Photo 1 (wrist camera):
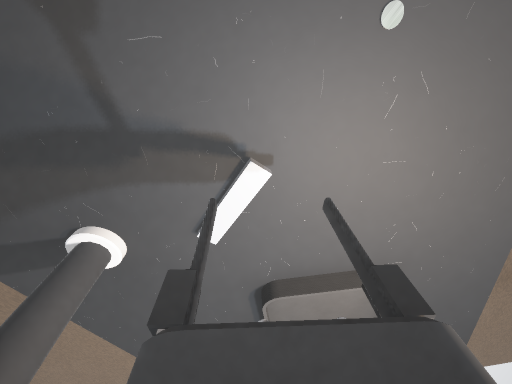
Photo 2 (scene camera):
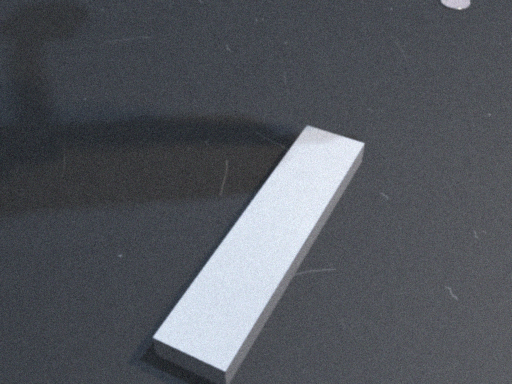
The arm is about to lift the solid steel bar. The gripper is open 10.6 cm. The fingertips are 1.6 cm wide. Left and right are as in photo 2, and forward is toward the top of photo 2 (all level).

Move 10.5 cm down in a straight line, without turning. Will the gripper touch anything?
No
